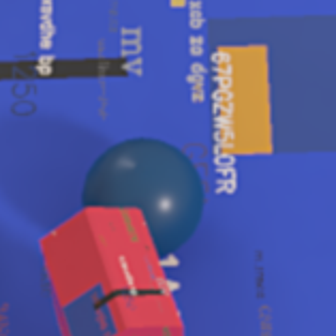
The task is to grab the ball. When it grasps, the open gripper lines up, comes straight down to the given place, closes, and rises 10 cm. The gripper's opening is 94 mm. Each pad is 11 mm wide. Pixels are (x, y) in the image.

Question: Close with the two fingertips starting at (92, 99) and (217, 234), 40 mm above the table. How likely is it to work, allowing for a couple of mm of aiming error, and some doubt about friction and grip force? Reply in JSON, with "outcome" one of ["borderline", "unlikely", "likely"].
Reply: {"outcome": "borderline"}
